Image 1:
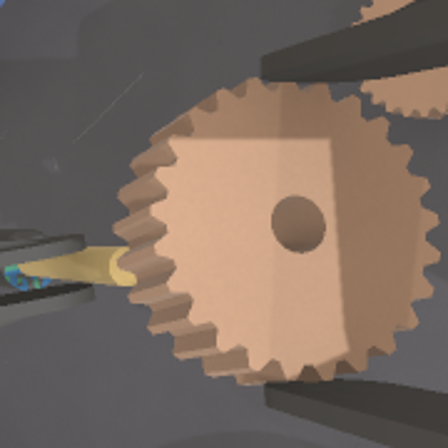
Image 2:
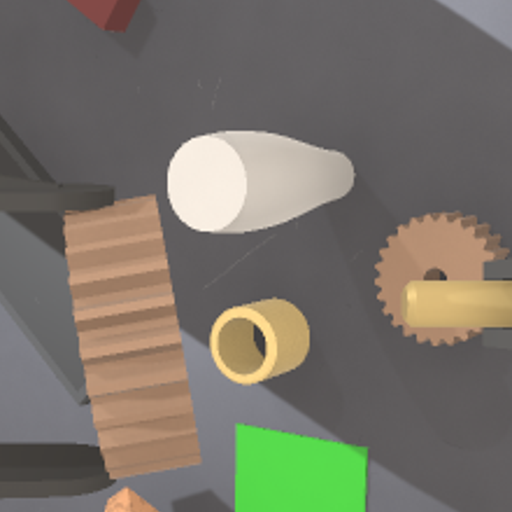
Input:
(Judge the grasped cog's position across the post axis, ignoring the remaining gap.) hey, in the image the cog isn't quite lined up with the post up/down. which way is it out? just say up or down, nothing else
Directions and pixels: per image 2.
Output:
down
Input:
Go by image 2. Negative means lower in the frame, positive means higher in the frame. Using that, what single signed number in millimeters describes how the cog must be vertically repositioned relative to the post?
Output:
+3.7 mm
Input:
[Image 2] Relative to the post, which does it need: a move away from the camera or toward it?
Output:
toward
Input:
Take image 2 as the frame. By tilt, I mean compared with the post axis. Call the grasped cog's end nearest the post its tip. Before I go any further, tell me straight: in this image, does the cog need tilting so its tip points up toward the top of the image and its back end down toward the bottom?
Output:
No
